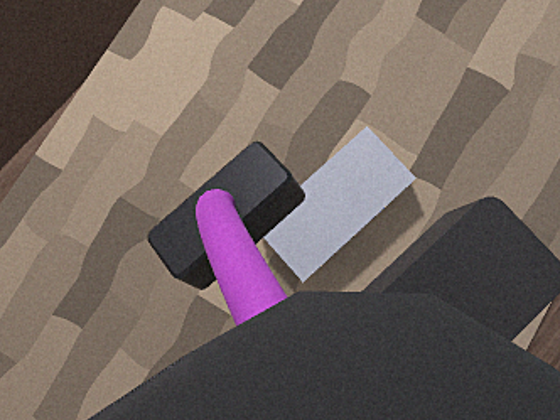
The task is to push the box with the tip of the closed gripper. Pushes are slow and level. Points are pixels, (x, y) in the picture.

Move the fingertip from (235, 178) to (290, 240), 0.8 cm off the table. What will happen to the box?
It slides, and turns counterclockwise by about 20° (seen from above).
